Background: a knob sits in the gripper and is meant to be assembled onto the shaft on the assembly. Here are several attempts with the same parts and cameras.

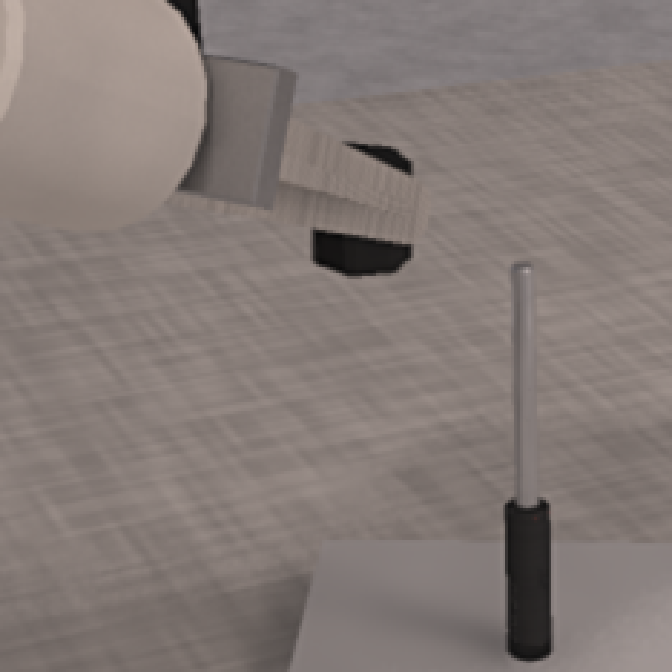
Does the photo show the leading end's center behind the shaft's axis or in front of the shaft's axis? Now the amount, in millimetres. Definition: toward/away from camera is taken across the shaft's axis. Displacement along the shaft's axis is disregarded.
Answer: In front, 4.5 mm
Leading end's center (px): (361, 255)

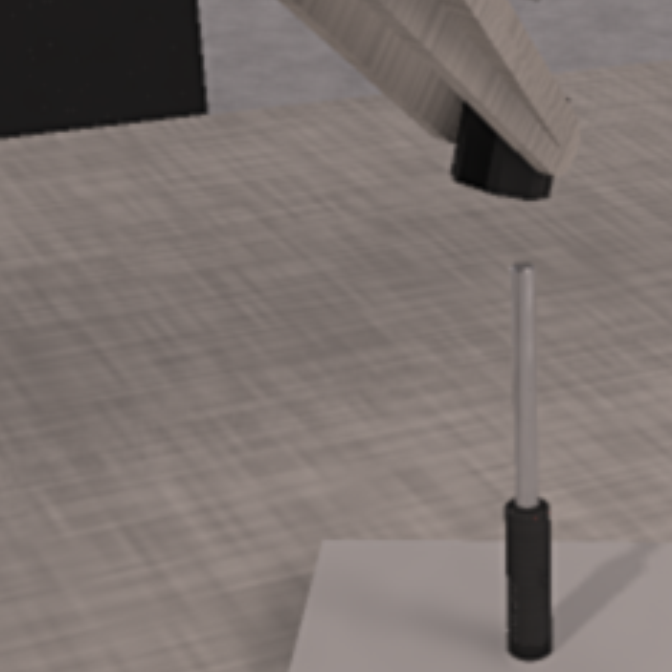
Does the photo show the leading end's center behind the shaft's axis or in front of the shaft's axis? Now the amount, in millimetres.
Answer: In front, 9.0 mm
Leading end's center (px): (498, 187)
